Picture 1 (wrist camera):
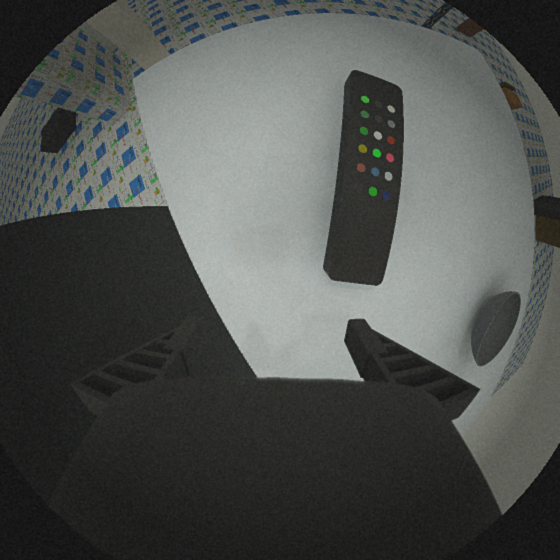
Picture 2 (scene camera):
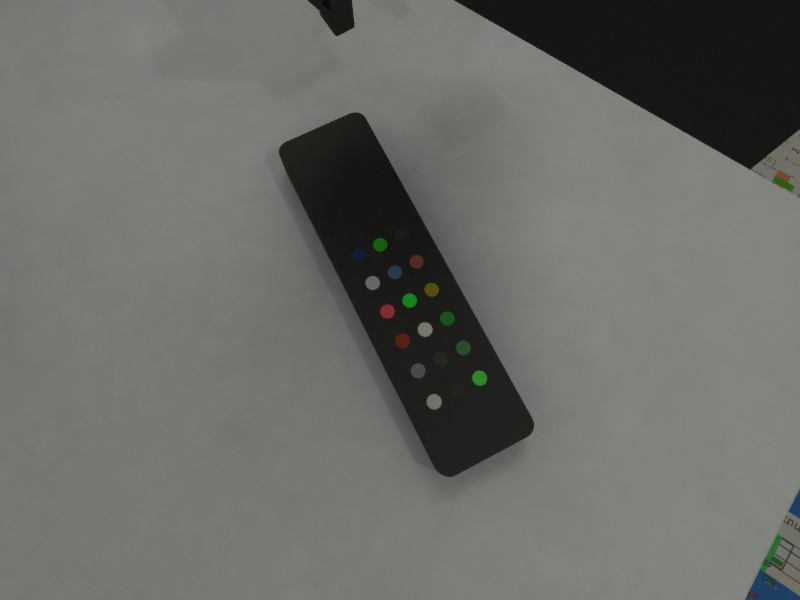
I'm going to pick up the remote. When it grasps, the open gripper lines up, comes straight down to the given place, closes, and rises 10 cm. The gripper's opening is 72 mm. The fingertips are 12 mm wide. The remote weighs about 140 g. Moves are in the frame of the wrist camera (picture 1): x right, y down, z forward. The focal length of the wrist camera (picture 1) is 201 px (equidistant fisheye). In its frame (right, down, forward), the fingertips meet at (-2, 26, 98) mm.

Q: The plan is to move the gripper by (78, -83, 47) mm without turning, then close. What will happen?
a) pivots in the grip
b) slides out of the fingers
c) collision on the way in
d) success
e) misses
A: d

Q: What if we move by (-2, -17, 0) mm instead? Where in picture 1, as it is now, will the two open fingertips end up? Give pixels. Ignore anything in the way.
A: (200, 295) and (342, 297)

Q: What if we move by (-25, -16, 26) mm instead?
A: (184, 293) and (293, 296)

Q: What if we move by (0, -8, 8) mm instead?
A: (210, 310) and (341, 312)

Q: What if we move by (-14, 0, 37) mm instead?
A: (205, 315) and (308, 318)

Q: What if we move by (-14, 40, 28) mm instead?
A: (206, 372) and (309, 376)

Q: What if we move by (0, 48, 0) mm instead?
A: (214, 405) and (337, 407)

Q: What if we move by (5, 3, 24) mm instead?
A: (227, 324) and (341, 326)

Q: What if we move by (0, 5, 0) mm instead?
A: (207, 338) and (344, 340)
